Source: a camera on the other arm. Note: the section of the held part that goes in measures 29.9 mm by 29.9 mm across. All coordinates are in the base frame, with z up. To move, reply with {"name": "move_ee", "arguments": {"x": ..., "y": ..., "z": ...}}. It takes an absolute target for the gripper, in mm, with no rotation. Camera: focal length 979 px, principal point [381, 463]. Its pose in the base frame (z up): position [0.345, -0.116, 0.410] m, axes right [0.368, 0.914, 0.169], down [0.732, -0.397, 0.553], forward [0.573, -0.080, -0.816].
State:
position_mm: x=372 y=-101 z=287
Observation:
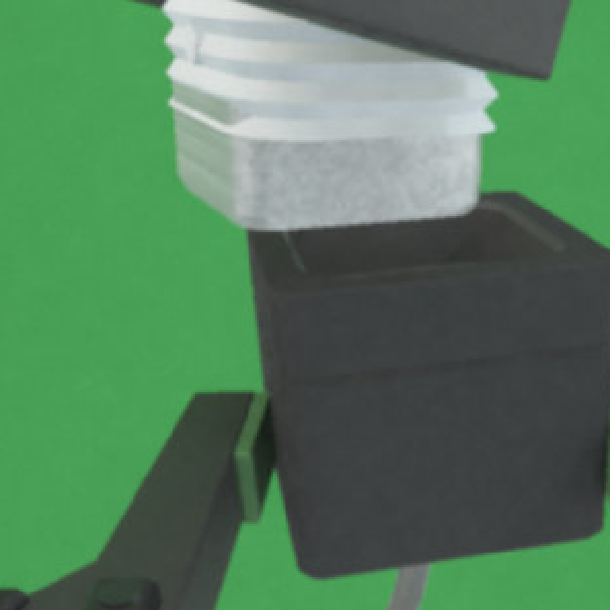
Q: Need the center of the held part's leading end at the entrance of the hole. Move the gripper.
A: {"name": "move_ee", "arguments": {"x": 387, "y": -92, "z": 274}}
